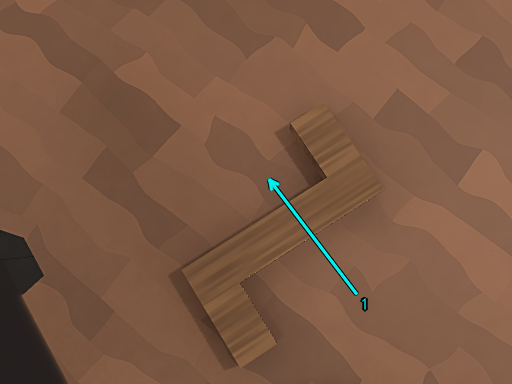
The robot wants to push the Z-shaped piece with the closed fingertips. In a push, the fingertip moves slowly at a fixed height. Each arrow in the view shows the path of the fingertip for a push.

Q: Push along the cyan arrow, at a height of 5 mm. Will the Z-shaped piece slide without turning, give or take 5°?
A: No
